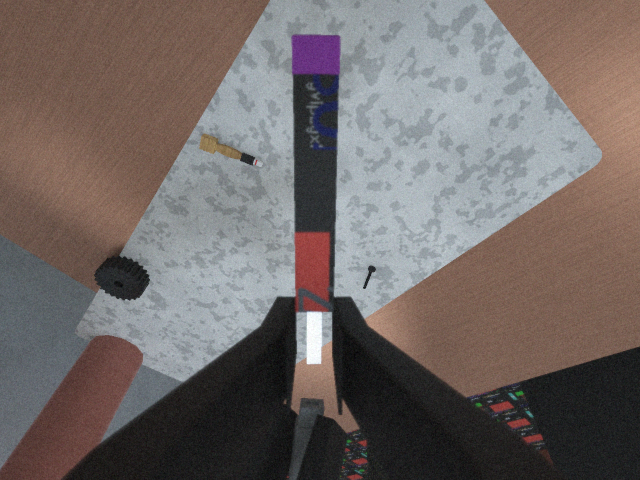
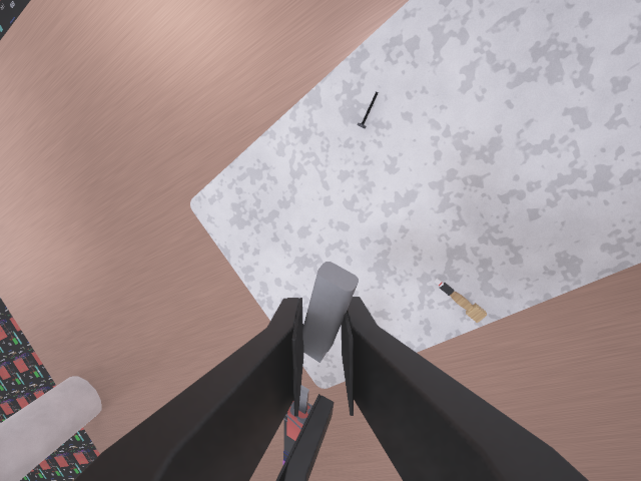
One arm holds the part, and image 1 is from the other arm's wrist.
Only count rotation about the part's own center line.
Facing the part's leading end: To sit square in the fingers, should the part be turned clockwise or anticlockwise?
Clockwise
